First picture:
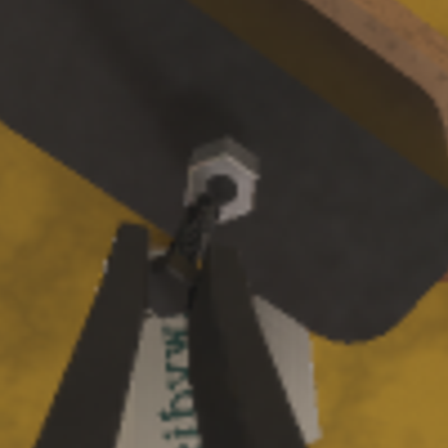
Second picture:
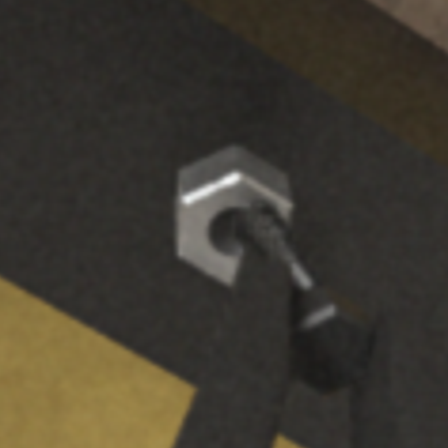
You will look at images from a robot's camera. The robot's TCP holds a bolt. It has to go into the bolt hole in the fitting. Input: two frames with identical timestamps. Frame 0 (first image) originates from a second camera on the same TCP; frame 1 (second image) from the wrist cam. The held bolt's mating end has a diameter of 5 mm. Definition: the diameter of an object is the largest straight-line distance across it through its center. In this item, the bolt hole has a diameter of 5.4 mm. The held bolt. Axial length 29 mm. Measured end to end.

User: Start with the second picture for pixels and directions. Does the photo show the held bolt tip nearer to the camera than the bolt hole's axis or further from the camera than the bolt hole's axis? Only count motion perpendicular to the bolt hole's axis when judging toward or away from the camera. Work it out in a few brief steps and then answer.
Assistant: The second picture: tip at [257, 222], bolt hole at [235, 231]
The first picture: tip at [207, 205], bolt hole at [220, 190]
Let g be the gap along the axis, d the offset away from the second picture's camera, and s the offset to the right in the second picture
s ≈ 2.2 mm
In the second picture it looks -0.6 mm out along the axis: 0.42 g + 0.91 d - 0.01 s = -0.6
In the first picture it looks 2.6 mm out along the axis: 0.42 g - 0.89 d + 0.18 s = 2.6
Solving: g = 2.0 mm, d = -1.5 mm
=> Nearer
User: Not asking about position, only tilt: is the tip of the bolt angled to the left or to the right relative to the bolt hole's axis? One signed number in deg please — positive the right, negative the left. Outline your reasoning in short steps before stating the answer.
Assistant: Tip at [257, 222]
20 mm back along its center line: [305, 311]
If it were straight, that would be at [271, 315]
The difference has a component of 34.5 px to the right
At about 11.41 px/mm, that's 34.5 / 11.41 = 3.0 mm
Its tail end leans asin(3.0 / 20) = 9° that way, so its tip points to the left
=> -9
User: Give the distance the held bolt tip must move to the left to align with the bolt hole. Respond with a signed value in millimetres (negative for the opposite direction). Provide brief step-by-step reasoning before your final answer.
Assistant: Tip at [257, 222], bolt hole at [235, 231]
Gap along the axis ≈ 2.0 mm
Pushed straight in, it lands at [255, 213]
Its miss has a component of 23.1 px to the right
Scale that way ≈ 10.42 px/mm
Offset = 23.1 / 10.42 = 2.2 mm
=> 2.2
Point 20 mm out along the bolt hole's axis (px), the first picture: [214, 248]
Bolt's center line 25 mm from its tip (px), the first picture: [170, 281]
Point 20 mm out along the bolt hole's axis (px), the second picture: [247, 324]
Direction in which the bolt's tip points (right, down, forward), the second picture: [-0.27, -0.43, 0.86]
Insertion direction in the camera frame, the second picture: [-0.12, -0.45, 0.88]
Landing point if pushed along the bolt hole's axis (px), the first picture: [207, 200]
